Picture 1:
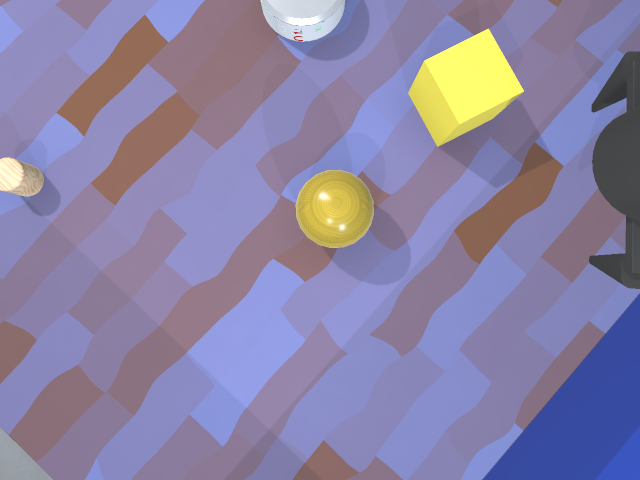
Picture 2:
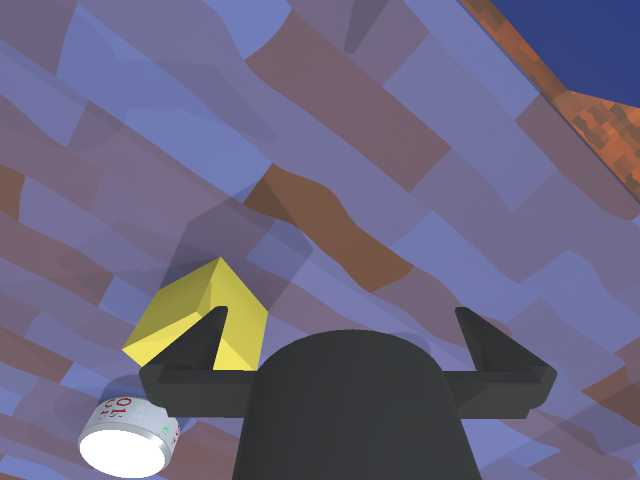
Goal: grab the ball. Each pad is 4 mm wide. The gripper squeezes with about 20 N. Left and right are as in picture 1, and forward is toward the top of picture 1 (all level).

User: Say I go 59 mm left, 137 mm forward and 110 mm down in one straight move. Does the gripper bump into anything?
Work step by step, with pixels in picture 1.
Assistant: Path of the gripper's tip: [592, 183] to [456, 76]
Height above the table: 100 mm to -10 mm
After 139 mm, the body of the gripper hits the cube at [514, 96].
Answer: Yes.
